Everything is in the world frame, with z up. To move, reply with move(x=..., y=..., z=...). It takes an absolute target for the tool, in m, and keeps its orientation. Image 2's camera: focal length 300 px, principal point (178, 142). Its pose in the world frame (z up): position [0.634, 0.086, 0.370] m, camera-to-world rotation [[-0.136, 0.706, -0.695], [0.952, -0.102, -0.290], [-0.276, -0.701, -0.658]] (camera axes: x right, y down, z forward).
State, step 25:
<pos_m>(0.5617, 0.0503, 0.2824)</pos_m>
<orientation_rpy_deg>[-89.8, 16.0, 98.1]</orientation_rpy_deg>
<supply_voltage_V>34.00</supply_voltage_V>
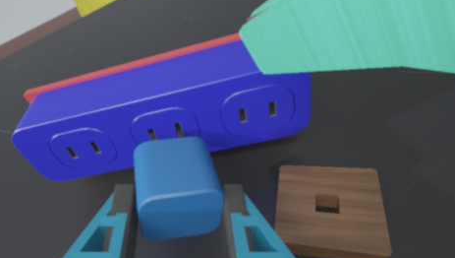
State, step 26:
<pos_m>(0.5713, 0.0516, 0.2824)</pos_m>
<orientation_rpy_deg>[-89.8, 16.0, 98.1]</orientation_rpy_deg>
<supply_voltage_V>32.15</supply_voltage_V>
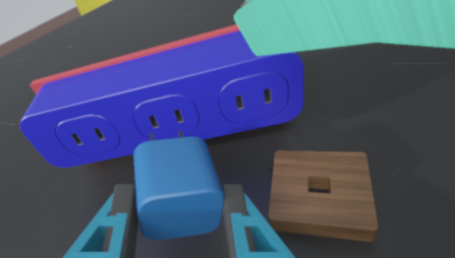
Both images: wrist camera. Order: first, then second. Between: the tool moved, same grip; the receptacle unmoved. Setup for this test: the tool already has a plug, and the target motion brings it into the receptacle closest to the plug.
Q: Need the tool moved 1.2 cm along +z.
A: move(x=0.5713, y=0.0516, z=0.2944)

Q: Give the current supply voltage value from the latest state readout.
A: 32.15 V
